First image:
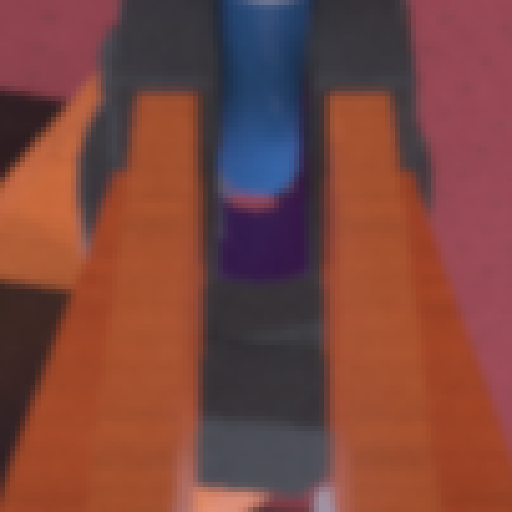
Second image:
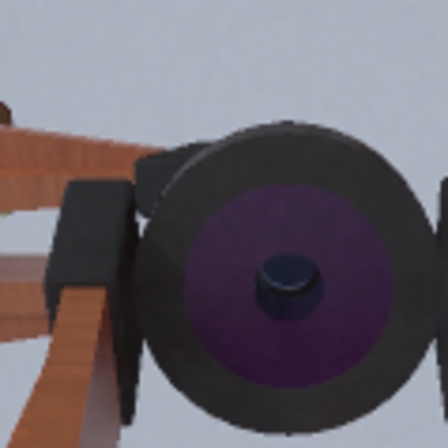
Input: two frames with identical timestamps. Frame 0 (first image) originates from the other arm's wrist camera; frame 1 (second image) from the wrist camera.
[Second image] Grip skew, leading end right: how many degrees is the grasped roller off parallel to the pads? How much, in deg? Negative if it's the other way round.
0
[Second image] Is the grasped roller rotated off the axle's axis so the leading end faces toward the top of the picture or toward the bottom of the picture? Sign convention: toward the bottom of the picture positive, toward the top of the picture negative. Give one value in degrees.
0
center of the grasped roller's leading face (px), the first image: [255, 172]
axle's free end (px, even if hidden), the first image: [258, 164]
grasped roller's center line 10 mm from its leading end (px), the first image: [252, 219]
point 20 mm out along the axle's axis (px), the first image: [253, 254]
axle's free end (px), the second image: [288, 261]
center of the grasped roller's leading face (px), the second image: [288, 265]
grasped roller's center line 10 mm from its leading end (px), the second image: [288, 284]
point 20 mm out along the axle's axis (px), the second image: [288, 299]
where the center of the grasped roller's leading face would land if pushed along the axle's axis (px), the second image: [288, 263]
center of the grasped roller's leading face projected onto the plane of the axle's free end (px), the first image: [255, 164]
